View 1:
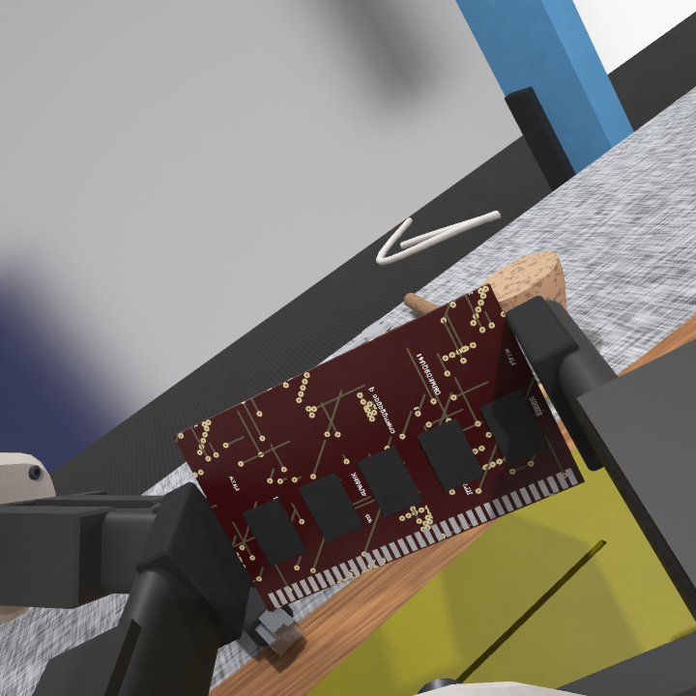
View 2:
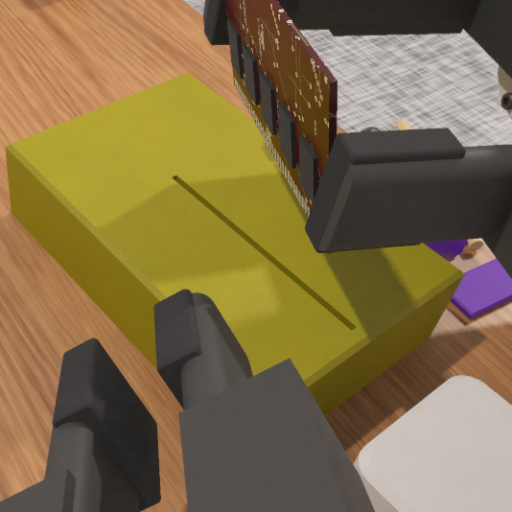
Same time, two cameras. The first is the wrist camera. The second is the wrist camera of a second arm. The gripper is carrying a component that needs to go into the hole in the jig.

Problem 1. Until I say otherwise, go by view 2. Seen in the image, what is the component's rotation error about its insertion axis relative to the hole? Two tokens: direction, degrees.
clockwise 27
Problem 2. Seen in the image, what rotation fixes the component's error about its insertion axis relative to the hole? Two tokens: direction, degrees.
anticlockwise 27
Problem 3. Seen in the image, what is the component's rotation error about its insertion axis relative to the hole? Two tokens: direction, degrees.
clockwise 27
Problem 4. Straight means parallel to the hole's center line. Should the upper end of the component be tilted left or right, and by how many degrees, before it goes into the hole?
Right, 13 degrees
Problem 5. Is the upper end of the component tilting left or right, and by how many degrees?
Left, 13 degrees
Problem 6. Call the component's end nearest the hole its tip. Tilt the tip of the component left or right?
Left
